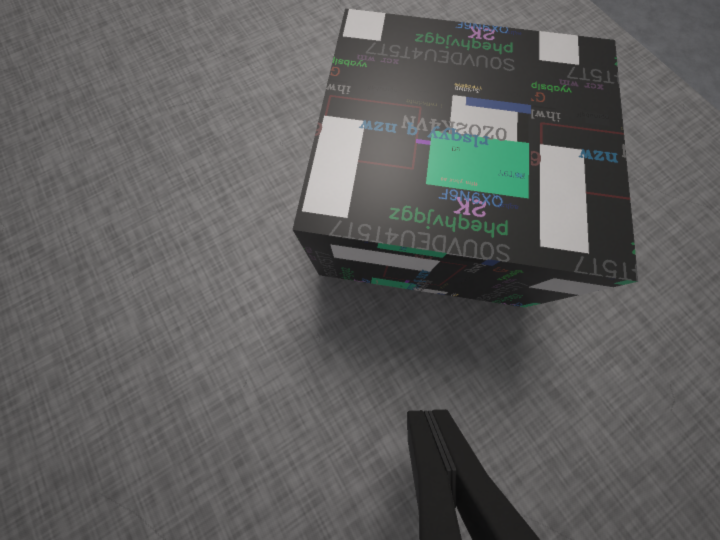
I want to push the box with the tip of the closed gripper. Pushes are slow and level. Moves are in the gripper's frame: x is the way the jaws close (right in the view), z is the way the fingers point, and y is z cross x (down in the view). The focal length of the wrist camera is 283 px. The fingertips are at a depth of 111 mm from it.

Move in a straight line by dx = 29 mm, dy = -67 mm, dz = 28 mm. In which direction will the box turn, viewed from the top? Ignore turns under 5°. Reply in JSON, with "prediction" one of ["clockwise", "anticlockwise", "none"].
{"prediction": "anticlockwise"}

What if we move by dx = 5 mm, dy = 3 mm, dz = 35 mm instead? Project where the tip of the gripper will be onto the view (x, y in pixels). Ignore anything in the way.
(420, 384)

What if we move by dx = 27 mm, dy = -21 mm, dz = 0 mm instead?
(496, 371)

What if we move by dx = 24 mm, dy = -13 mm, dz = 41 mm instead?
(453, 349)

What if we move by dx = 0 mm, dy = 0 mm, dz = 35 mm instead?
(410, 379)

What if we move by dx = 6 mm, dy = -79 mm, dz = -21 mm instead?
(467, 218)
